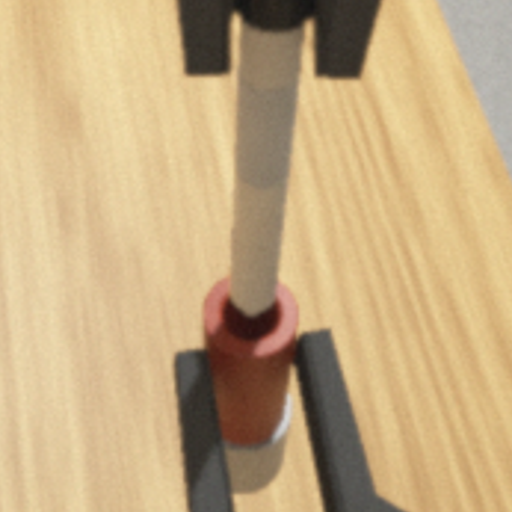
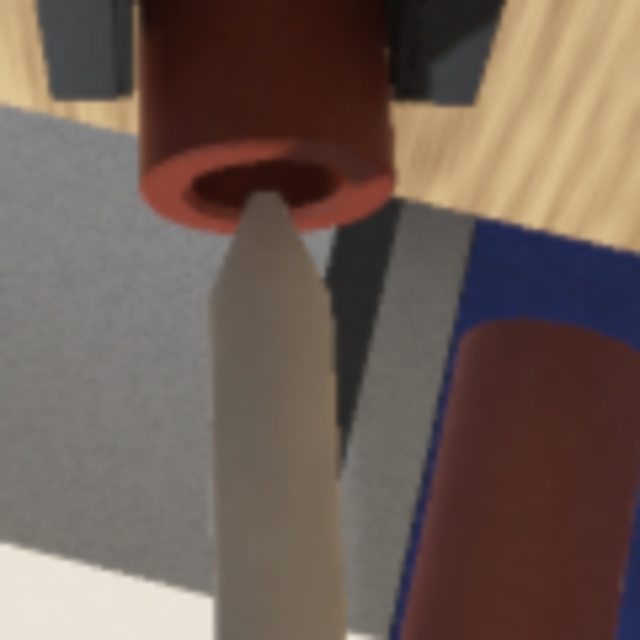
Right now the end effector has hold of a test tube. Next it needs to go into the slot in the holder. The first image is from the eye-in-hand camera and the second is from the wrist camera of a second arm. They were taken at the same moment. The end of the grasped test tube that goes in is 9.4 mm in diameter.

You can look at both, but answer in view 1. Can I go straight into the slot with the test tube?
Yes. It's lined up and straight, so slide it straight in.
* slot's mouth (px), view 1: (250, 312)
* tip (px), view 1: (251, 310)
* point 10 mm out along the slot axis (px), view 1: (252, 288)
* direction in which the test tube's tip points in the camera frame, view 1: [0.01, 0.60, 0.80]
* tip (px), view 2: (265, 197)
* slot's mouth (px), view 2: (268, 193)
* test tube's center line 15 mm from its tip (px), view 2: (271, 385)
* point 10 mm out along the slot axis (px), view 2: (272, 317)
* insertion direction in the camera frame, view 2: [-0.02, -0.92, 0.39]
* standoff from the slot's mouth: 0.2 mm
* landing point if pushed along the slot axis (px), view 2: (264, 195)
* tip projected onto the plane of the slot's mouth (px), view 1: (251, 311)
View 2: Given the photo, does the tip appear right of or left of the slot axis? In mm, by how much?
0.2 mm left
